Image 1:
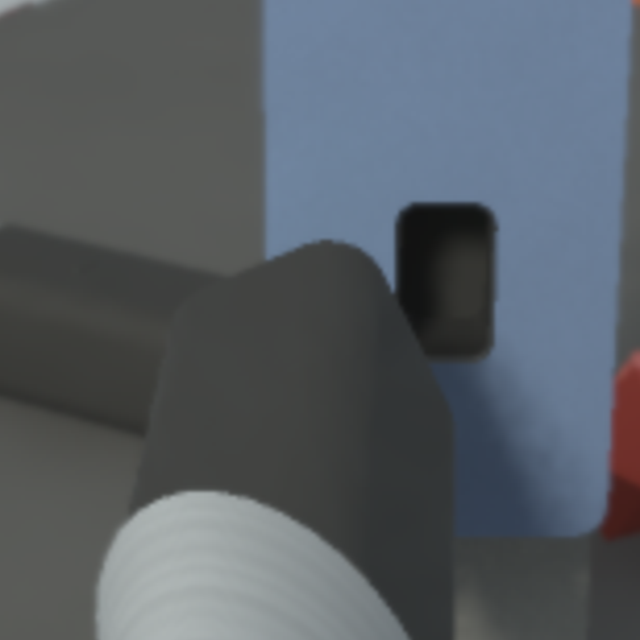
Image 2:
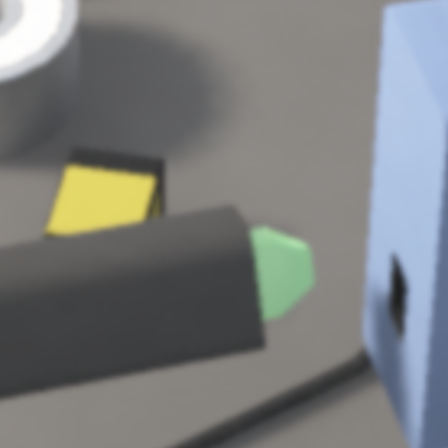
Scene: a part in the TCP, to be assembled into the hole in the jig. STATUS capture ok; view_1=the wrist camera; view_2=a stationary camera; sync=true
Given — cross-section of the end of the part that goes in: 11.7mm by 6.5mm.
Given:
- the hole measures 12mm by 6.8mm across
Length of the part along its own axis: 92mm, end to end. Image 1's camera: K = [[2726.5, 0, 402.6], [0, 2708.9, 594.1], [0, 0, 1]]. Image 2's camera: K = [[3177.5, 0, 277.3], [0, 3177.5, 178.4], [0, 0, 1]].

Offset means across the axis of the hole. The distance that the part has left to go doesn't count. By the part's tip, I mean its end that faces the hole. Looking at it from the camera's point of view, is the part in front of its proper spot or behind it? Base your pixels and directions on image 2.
behind
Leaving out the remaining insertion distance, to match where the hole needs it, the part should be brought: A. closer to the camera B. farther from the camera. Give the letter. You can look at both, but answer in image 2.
A
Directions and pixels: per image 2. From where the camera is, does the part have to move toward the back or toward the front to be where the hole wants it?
front
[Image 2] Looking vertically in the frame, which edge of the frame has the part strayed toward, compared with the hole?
The top edge
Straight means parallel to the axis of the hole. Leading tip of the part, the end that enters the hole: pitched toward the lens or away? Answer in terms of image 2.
Toward the lens
